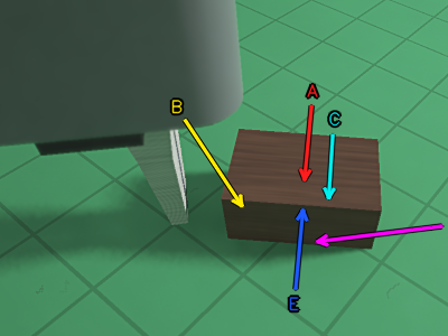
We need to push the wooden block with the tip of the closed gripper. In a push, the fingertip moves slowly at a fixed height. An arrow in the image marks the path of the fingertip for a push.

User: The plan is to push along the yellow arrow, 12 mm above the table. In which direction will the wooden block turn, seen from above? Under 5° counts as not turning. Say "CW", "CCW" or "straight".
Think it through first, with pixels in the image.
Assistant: The push goes from (185, 120) to (241, 205).
In the image, it goes mostly down.
The center of mass is at (304, 188).
The push's line passes left of the center of mass.
Pushing down, left of the center of mass, turns it counterclockwise.
Answer: CCW
